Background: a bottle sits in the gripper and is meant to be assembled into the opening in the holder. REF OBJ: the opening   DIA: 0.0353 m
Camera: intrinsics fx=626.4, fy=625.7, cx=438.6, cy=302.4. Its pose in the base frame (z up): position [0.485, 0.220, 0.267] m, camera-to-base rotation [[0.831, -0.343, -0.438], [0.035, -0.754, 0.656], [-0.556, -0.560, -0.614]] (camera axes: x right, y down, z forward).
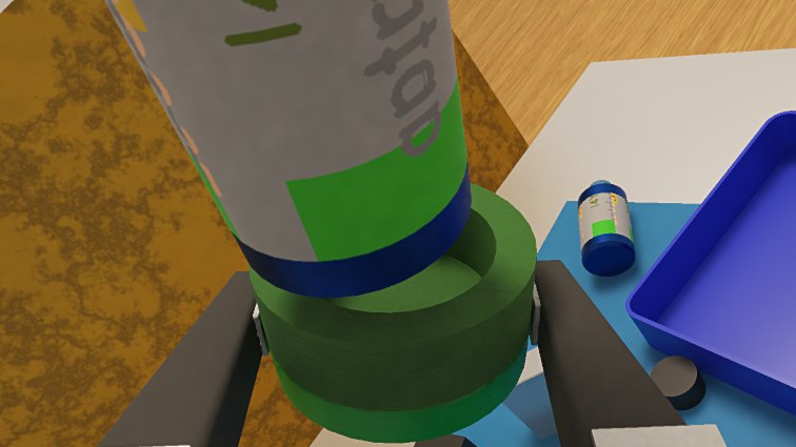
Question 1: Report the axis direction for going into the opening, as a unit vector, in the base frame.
[-0.53, -0.13, -0.84]
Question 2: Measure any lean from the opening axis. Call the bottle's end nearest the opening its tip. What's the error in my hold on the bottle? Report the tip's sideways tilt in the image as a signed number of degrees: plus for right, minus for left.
8°
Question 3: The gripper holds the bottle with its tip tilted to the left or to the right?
The tip is tilted to the right.
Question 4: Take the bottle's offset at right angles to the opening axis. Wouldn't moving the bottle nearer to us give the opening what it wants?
No
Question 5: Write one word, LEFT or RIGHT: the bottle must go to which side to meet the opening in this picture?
RIGHT
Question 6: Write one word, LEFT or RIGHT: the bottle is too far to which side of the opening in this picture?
LEFT
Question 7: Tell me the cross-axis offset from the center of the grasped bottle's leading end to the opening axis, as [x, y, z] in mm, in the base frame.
[2.4, 9.5, -3.0]
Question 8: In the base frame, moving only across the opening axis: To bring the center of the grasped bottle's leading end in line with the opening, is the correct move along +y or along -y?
+y
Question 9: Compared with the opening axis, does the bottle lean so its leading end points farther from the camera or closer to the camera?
Farther
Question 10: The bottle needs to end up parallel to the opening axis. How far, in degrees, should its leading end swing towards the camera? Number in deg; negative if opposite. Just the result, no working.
9
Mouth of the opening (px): [393, 244]
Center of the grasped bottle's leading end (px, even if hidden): [358, 217]
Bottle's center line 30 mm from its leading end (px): [295, 20]
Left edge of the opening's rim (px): [290, 253]
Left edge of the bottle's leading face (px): [258, 236]
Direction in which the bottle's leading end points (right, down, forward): [0.13, 0.63, 0.77]
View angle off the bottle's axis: 49°
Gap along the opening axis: 12 mm
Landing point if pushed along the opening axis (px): [365, 278]
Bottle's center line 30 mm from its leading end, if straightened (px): [331, 1]
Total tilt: 12°
